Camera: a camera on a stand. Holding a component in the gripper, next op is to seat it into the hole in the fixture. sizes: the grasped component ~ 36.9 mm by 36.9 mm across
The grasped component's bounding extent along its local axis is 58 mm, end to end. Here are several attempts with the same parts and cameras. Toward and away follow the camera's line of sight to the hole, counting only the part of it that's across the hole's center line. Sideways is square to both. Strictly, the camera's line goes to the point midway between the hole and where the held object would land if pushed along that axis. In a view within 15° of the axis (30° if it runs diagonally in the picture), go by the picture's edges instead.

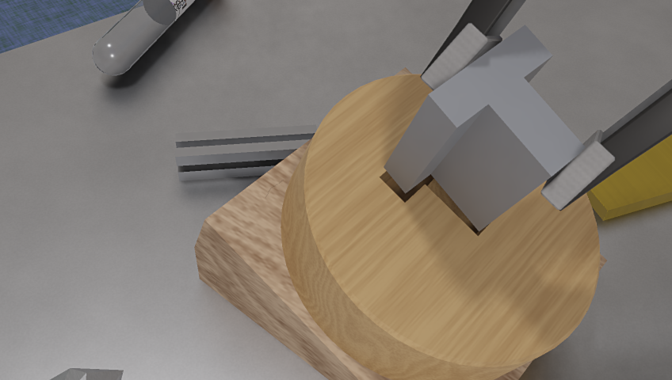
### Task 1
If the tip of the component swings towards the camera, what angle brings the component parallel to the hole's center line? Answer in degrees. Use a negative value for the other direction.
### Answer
15
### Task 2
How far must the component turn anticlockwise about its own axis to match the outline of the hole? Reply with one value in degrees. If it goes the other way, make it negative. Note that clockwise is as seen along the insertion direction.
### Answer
6
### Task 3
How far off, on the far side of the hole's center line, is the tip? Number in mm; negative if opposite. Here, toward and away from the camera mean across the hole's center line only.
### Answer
0
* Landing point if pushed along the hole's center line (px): (450, 186)
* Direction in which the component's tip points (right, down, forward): [-0.15, 0.30, 0.94]

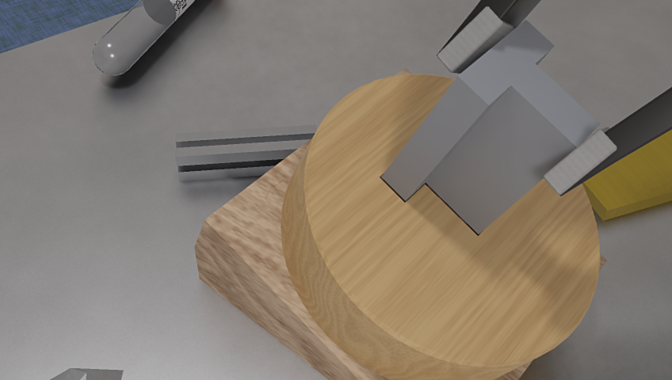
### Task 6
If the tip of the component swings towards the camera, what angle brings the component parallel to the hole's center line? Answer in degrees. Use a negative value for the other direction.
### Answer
0
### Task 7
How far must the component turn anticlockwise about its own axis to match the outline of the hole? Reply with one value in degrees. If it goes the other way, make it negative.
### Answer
0
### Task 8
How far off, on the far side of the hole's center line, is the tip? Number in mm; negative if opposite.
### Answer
0
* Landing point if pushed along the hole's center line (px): (450, 186)
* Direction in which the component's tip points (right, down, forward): [-0.31, 0.45, 0.83]

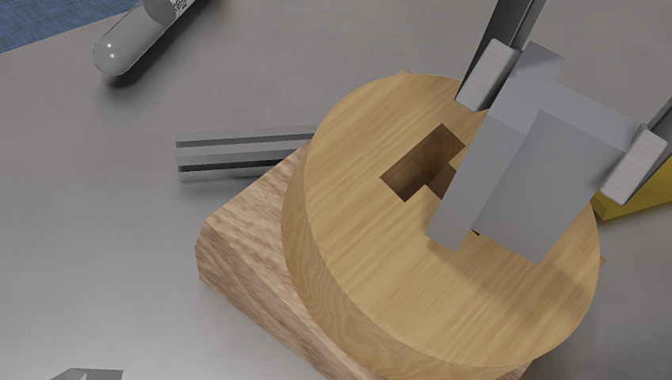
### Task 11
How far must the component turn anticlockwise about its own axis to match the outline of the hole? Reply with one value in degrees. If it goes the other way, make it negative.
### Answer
-12
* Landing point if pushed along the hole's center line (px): (484, 232)
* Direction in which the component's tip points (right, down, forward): [-0.19, 0.59, 0.79]

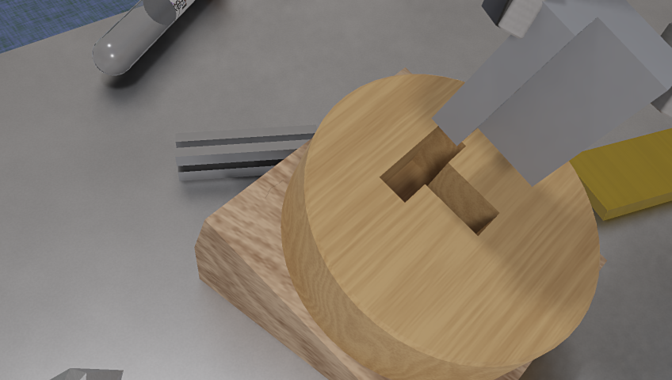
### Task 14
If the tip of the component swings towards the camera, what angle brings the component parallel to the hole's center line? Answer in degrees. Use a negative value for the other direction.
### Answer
0
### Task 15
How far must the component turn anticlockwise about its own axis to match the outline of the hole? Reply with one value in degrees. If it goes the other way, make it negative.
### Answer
1
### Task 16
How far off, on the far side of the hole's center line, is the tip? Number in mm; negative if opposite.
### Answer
7
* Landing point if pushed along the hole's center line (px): (463, 176)
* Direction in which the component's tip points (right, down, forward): [-0.36, 0.41, 0.84]
